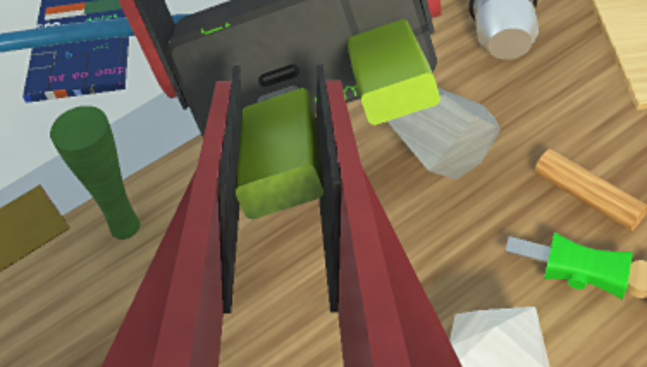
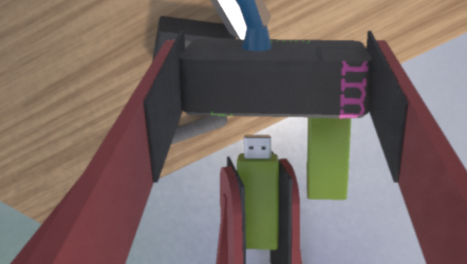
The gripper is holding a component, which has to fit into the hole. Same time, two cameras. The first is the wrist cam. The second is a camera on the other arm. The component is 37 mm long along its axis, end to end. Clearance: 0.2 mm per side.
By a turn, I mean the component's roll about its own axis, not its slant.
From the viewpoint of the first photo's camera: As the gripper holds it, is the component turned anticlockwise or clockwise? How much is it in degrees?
20° anticlockwise
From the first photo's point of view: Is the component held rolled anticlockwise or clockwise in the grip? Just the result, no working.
anticlockwise
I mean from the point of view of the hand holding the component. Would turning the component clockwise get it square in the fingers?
yes
